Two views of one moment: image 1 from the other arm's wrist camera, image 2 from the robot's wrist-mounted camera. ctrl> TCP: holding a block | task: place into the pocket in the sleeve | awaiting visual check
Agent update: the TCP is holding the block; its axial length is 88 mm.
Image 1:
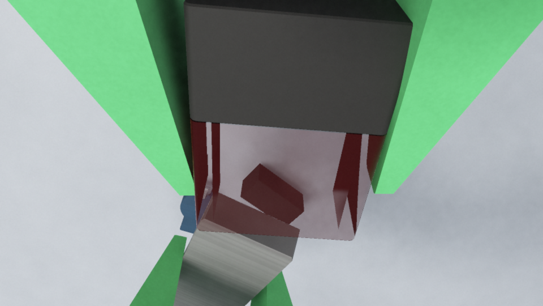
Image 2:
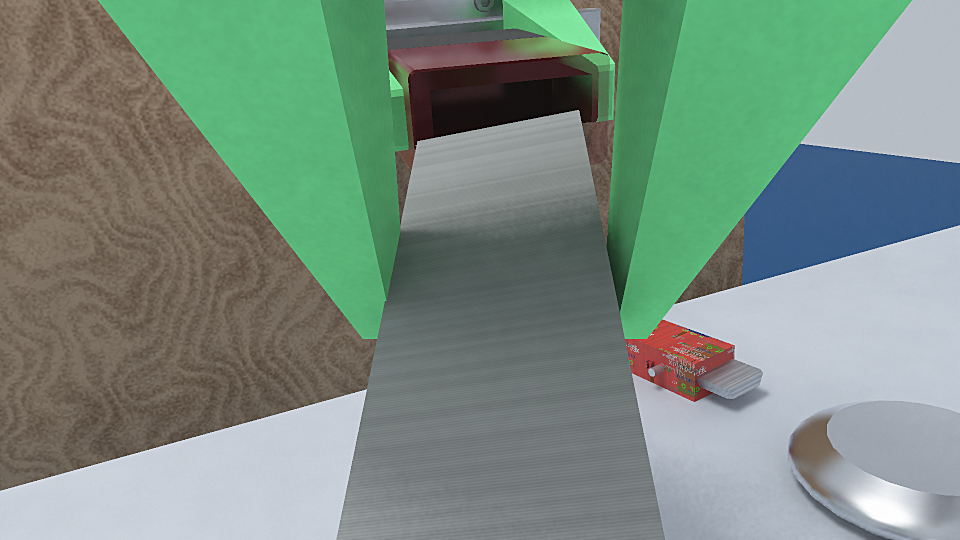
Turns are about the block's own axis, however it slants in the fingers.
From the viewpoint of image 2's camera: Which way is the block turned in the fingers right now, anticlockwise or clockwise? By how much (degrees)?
anticlockwise, 11°
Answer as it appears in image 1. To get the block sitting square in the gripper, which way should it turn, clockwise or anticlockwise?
anticlockwise
